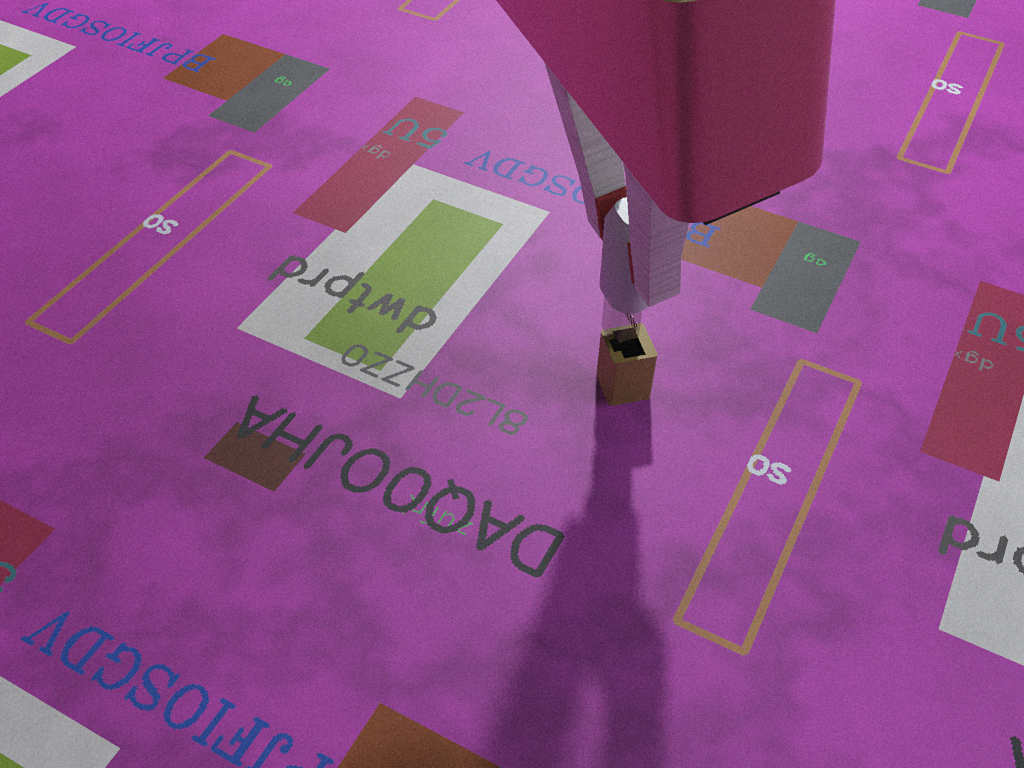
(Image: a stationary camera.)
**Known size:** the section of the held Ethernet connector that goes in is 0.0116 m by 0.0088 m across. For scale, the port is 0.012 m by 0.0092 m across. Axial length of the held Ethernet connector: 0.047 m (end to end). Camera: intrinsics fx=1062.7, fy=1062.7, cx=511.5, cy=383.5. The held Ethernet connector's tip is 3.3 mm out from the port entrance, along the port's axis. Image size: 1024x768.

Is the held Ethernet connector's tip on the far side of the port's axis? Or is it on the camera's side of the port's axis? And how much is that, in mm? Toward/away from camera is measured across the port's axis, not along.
far side, 2.8 mm
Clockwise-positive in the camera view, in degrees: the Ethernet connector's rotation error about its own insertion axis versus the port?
-8°
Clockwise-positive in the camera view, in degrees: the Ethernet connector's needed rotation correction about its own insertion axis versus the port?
8°
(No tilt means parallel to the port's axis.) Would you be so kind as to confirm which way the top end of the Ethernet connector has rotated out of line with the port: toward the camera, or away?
Toward
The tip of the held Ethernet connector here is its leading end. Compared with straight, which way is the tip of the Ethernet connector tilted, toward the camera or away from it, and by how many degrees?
Away from the camera, 2°
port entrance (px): [629, 342]
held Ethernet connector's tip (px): [620, 327]
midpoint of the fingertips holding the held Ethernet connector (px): [632, 255]
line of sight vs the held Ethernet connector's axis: 43 degrees
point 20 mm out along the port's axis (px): [635, 296]
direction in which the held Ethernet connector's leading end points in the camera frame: [0.00, 0.64, 0.77]
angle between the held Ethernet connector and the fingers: 10 degrees
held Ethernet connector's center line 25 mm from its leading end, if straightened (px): [628, 267]
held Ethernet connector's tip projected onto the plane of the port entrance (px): [619, 335]
